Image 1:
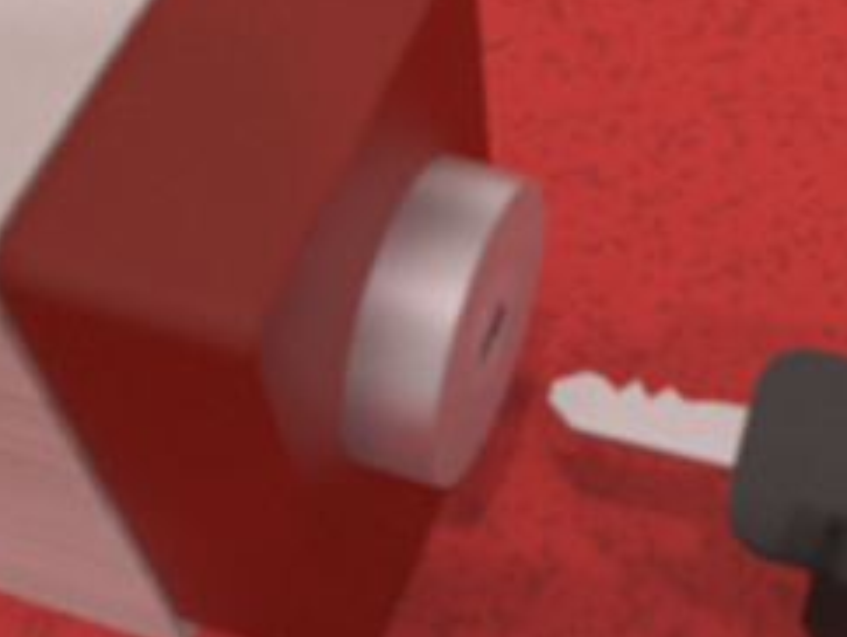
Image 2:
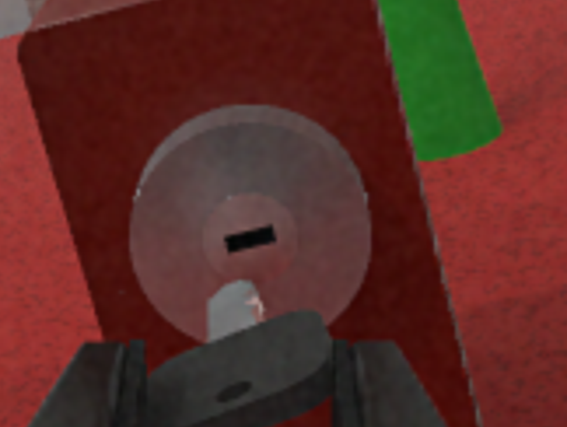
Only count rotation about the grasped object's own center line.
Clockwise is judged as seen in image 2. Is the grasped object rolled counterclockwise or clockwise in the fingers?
Counterclockwise
